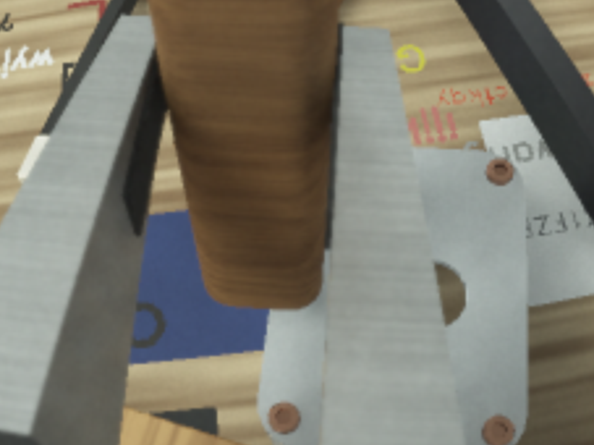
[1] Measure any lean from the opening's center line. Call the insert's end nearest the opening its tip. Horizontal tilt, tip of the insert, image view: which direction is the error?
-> Left
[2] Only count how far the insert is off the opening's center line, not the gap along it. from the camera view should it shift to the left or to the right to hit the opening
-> to the right
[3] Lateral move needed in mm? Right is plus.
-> 26.6 mm
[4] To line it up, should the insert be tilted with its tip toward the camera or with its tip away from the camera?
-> Tilt it 3° with its tip away from the camera.
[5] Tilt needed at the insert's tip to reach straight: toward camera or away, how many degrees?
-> Away, 3°
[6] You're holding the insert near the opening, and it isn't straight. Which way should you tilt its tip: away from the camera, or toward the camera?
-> away
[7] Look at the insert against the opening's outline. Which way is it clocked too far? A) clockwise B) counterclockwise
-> B
